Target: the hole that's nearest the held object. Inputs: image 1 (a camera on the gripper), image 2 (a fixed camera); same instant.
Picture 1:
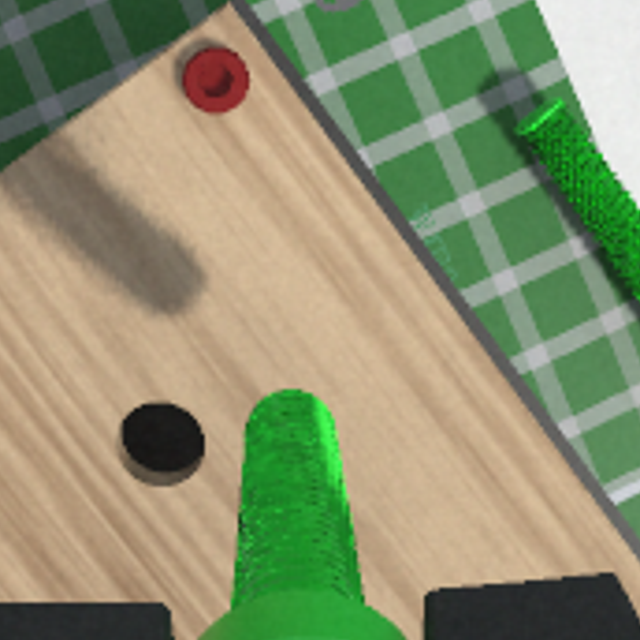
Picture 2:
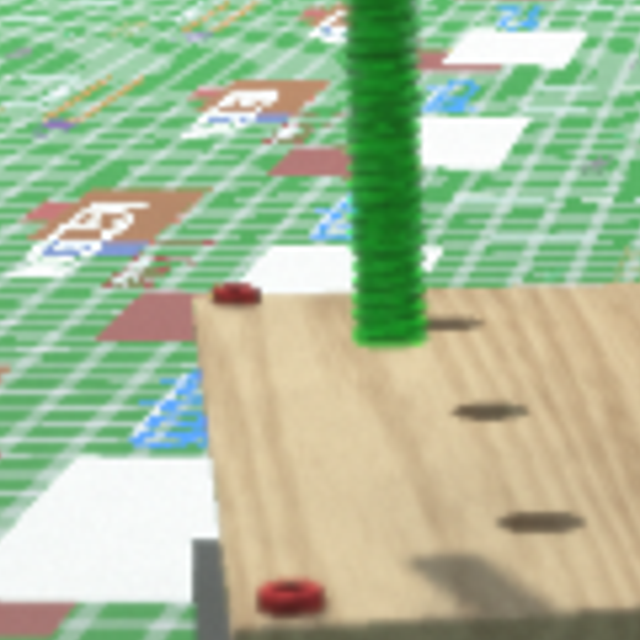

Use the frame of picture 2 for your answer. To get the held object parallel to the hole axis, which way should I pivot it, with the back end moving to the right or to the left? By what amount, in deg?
0°

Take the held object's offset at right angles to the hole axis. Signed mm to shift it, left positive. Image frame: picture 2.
-14.8 mm
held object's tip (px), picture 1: [290, 430]
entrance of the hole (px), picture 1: [160, 444]
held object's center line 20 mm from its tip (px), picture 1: [293, 508]
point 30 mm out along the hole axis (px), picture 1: [128, 553]
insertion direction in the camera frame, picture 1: [0.02, 0.01, 1.00]
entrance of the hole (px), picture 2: [541, 522]
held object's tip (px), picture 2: [390, 341]
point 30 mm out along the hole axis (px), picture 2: [537, 234]
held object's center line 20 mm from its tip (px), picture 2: [384, 144]
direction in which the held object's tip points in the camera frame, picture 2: [-0.02, 0.96, 0.27]
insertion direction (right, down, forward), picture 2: [-0.02, 0.96, 0.27]
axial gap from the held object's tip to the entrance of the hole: 19.1 mm
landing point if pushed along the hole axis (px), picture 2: [395, 524]
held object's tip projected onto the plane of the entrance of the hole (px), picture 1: [288, 376]
